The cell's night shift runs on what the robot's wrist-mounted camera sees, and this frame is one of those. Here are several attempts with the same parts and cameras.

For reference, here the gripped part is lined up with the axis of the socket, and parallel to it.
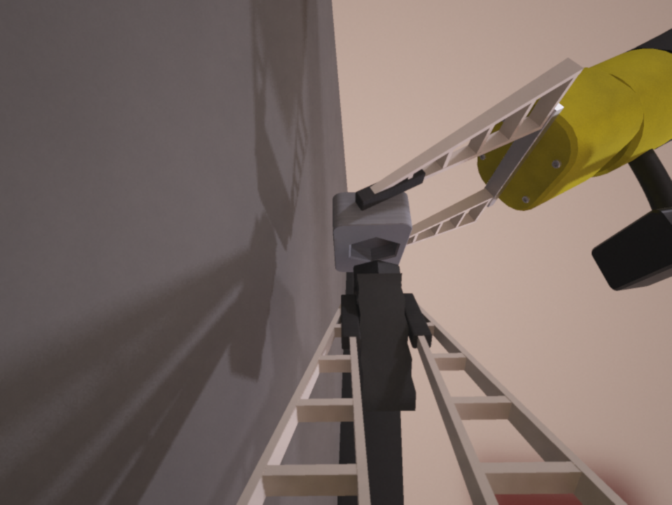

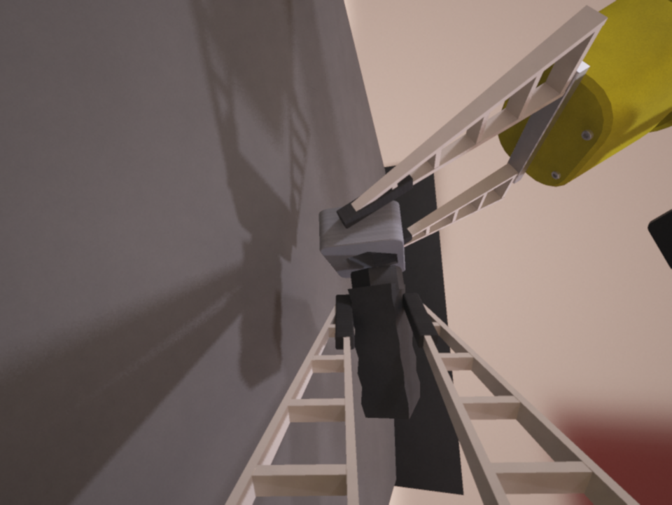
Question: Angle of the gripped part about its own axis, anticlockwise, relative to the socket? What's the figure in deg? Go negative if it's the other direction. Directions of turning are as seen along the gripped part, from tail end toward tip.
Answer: 12
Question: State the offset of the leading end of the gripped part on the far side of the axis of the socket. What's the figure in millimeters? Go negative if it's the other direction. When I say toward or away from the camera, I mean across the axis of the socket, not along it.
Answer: 0.6
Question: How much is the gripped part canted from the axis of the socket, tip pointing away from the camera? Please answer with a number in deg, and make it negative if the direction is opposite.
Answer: -11

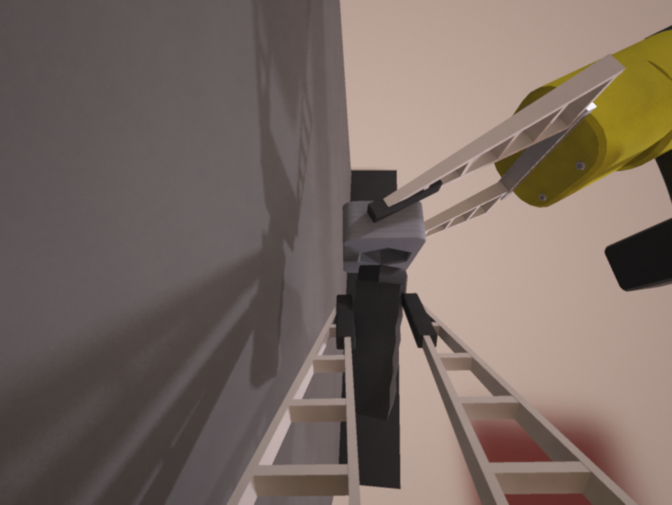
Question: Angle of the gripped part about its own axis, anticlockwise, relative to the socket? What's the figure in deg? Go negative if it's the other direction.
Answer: 14
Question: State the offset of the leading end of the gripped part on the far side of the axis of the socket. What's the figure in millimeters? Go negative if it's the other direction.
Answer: -2.6
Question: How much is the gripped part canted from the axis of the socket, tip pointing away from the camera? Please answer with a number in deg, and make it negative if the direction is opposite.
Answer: -7

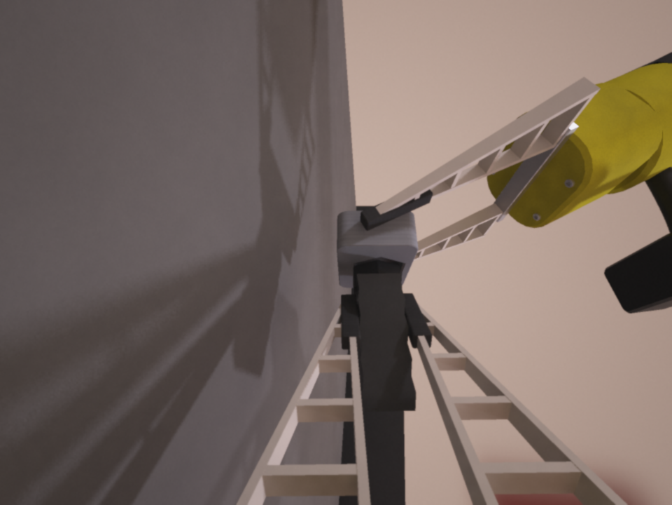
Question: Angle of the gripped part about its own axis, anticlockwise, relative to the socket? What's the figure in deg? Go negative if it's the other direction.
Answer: -1
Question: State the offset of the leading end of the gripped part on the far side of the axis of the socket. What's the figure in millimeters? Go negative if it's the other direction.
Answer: -2.1

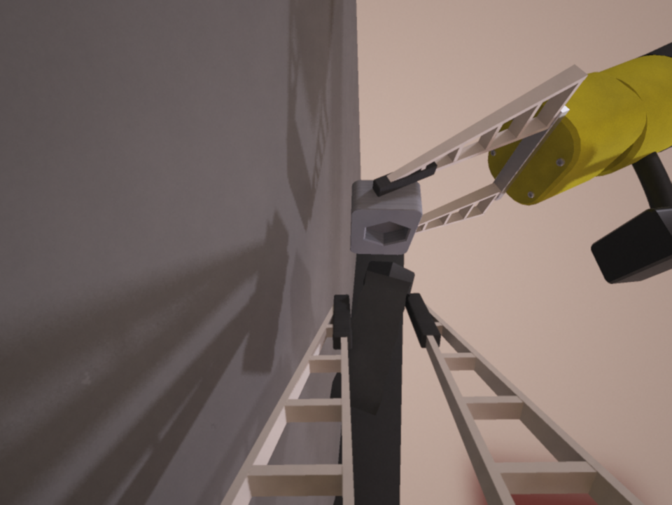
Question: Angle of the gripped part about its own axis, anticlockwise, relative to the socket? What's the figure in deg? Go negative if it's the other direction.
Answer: 4
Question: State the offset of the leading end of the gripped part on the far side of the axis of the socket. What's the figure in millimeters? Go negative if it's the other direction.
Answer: -14.4
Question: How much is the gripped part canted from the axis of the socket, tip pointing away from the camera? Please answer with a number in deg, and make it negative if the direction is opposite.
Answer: -2
